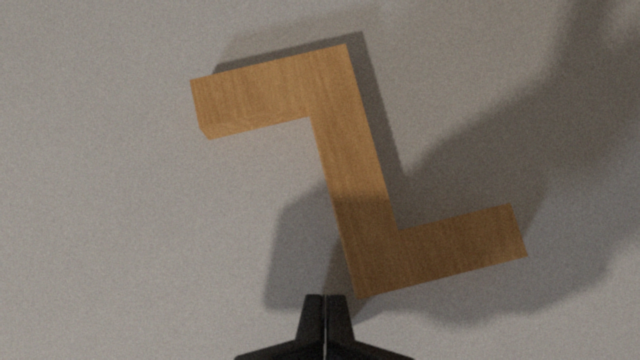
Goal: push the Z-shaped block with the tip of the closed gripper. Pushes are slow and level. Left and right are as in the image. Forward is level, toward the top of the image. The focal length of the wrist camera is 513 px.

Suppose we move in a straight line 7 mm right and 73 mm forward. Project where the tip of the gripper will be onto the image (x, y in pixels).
[342, 112]

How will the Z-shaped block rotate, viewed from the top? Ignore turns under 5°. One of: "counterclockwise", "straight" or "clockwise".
straight
